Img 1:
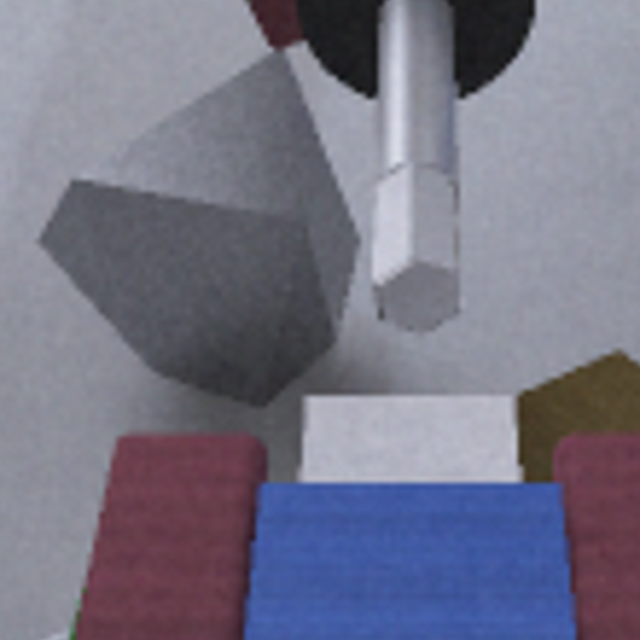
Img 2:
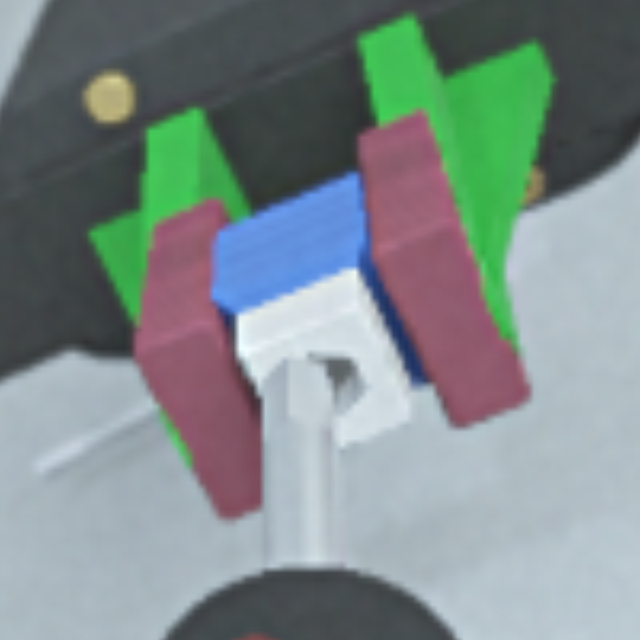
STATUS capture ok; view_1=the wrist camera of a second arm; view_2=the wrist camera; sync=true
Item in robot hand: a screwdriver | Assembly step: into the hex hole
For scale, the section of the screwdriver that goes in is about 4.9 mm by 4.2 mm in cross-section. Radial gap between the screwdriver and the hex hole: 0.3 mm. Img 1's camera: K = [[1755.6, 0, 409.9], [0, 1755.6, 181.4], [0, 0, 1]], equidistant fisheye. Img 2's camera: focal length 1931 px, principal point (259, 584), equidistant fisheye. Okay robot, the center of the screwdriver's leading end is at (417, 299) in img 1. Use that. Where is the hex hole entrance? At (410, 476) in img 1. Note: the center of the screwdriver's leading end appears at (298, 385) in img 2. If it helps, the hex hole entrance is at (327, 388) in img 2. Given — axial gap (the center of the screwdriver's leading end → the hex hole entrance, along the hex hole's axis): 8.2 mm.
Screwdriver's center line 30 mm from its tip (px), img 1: (416, 45)
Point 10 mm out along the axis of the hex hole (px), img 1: (410, 355)
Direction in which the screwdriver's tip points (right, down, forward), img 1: [0.00, 0.49, -0.87]
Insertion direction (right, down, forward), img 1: [0.00, 0.50, -0.87]
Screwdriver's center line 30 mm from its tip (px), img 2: (306, 628)
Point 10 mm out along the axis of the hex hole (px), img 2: (332, 452)
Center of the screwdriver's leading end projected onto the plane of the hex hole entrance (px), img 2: (296, 335)
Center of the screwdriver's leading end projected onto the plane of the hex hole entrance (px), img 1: (417, 398)
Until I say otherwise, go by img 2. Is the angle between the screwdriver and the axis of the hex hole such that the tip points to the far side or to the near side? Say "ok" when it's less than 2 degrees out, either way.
ok
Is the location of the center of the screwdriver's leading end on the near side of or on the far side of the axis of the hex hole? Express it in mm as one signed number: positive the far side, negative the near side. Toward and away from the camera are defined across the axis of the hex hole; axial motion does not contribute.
-4.3
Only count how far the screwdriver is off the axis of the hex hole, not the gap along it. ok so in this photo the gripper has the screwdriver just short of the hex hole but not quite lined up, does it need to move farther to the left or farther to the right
farther to the right
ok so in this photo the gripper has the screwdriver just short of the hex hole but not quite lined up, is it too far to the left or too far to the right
too far to the left
